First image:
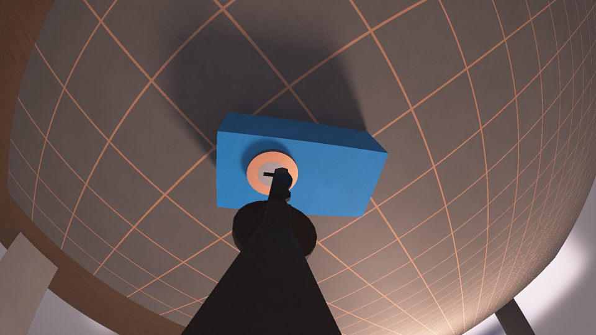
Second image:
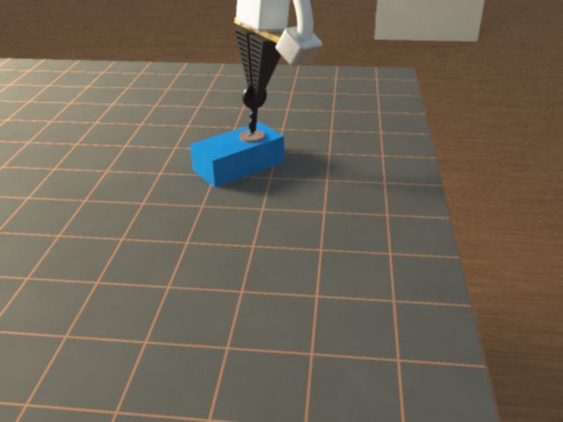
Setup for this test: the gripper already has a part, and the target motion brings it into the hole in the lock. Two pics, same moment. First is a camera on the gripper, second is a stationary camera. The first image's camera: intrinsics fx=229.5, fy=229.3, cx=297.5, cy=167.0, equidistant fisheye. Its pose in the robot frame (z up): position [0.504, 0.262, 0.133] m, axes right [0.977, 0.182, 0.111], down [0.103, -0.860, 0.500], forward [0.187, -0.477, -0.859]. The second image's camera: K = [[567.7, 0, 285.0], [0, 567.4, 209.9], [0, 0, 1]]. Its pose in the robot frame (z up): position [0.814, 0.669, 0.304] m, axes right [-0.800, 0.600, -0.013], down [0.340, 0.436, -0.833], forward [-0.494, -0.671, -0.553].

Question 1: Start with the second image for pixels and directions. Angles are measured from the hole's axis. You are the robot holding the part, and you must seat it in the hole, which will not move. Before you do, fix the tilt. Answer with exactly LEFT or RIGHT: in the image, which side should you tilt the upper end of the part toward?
LEFT
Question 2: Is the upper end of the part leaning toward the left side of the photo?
No
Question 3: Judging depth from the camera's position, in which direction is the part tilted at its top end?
Away from the camera's position
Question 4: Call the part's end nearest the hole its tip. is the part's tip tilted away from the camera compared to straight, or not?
no
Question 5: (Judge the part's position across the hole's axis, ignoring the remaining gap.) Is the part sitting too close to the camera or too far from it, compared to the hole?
Too close
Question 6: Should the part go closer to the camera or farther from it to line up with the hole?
Farther
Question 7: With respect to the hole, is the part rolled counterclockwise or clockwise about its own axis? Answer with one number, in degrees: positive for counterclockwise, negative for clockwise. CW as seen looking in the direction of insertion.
-4.7
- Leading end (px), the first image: (284, 169)
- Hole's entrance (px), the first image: (272, 174)
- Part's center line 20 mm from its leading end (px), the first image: (280, 194)
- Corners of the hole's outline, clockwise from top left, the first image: (263, 171), (281, 173), (281, 177), (263, 175)
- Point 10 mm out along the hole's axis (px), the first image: (272, 186)
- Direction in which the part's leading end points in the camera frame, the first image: [0.03, -0.47, 0.88]
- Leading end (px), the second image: (251, 133)
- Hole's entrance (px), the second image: (251, 135)
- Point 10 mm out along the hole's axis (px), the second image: (251, 126)
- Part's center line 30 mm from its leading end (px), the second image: (253, 106)
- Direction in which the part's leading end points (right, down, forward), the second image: [-0.11, 0.87, 0.48]
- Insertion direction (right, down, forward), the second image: [0.01, 0.83, 0.55]
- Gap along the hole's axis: 5.9 mm
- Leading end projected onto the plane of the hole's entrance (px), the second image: (251, 138)
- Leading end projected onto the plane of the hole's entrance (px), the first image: (283, 163)
